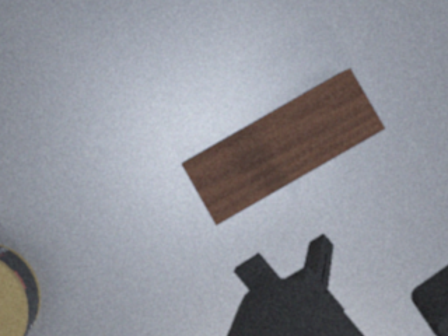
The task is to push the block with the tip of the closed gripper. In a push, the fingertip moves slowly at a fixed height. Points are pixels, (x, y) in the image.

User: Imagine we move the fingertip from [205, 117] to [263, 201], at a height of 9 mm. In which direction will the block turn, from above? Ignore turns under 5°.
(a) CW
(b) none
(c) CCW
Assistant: c
